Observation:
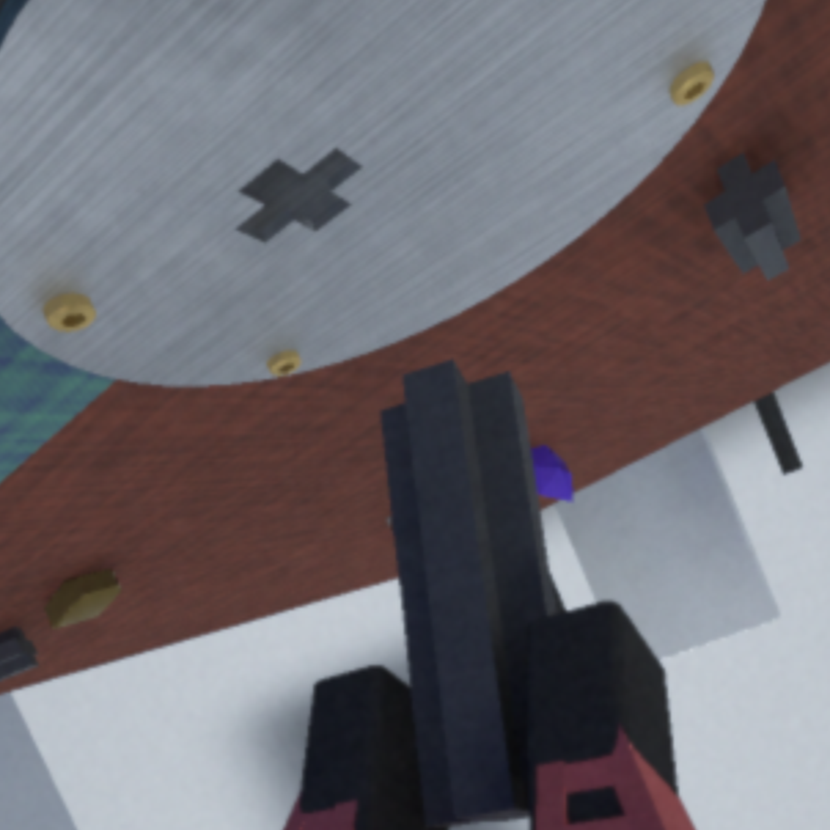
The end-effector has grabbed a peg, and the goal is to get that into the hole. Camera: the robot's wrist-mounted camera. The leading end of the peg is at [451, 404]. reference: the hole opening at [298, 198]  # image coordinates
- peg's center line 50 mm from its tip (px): [505, 802]
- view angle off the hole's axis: 61°
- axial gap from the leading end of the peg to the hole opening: 32.6 mm
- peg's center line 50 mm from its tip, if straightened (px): [607, 766]
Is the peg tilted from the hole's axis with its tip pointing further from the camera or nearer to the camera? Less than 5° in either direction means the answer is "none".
further
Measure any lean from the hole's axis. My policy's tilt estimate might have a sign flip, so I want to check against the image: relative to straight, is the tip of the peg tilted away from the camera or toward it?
The tip is tilted away from the camera.
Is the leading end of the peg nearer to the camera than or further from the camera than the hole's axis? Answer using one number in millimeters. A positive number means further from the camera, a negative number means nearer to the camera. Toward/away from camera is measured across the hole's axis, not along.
-4.3
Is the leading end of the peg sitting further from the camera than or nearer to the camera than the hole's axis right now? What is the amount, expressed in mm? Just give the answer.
nearer, 4.3 mm
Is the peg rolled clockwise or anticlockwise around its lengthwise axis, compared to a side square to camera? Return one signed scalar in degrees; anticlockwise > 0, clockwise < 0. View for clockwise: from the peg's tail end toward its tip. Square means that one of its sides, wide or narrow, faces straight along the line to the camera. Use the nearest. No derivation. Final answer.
+15
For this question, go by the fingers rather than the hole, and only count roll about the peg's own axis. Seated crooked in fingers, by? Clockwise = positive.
+10°
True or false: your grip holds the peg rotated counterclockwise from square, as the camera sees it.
False
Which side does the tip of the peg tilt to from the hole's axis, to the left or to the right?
right
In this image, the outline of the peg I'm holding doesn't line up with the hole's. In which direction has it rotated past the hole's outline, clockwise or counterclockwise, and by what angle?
Clockwise, 10°.
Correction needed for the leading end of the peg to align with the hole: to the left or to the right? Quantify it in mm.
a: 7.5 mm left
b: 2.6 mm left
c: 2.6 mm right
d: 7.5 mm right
a
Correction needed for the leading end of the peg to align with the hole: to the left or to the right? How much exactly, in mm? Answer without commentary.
left, 7.5 mm
